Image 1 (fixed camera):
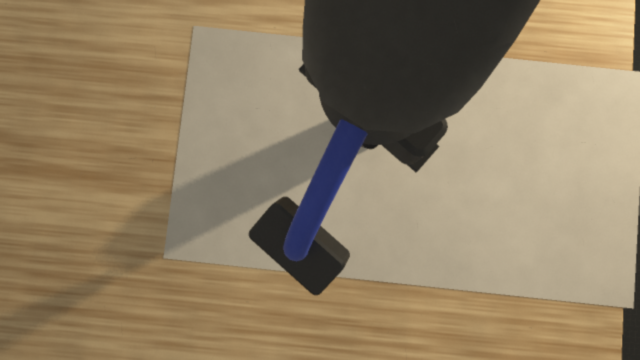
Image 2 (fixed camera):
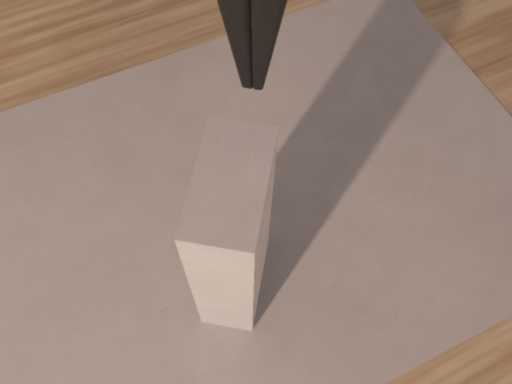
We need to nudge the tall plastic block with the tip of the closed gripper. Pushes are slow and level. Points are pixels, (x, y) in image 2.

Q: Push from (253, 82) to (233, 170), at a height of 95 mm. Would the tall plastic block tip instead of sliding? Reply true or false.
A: true
